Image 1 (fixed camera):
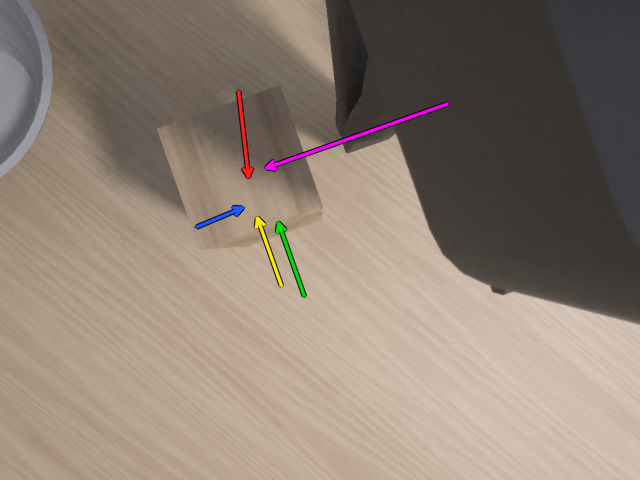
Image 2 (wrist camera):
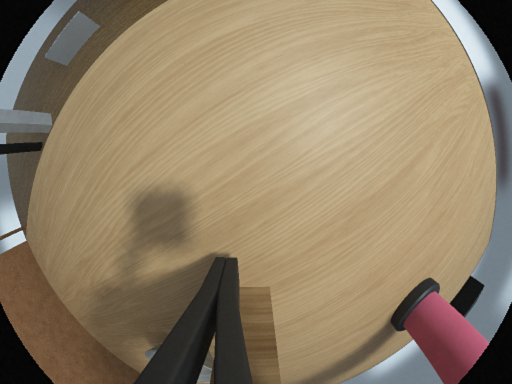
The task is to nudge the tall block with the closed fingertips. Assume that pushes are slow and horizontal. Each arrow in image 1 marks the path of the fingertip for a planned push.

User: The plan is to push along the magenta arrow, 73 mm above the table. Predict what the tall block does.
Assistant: It starts to tip over.

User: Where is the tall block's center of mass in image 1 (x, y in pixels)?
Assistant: (259, 185)
